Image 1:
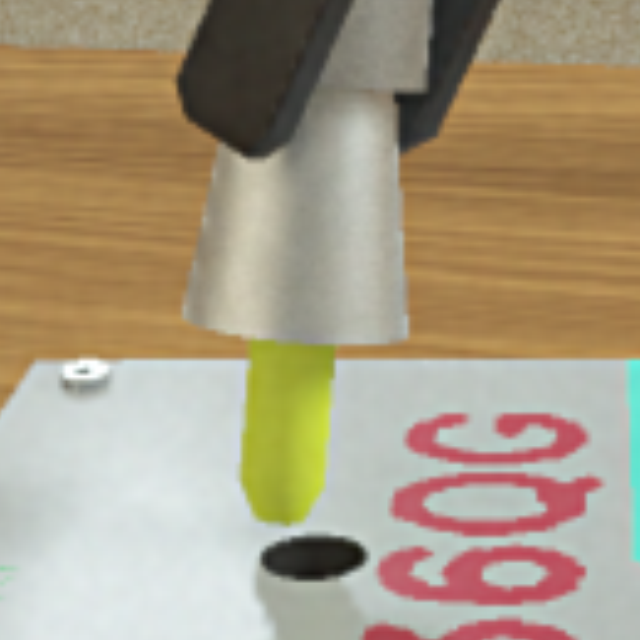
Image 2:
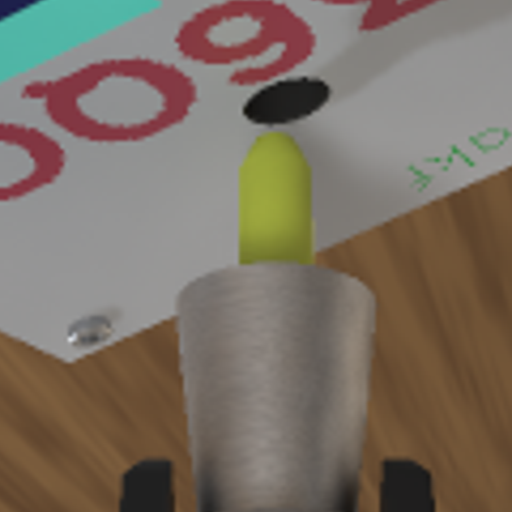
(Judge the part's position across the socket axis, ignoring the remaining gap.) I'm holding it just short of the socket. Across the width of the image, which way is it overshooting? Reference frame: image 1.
To the left.
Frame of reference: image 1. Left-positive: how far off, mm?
2.2 mm
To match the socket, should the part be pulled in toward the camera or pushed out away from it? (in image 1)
Pulled in
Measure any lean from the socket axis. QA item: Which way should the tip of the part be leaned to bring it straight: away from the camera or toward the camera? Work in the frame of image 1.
The tip should be leaned 10° away from the camera.
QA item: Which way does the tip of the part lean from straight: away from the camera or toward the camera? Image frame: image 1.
The tip leans 10° toward the camera.
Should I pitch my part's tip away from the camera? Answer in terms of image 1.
Yes.
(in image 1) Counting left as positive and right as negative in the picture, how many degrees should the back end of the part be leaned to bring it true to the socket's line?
8°
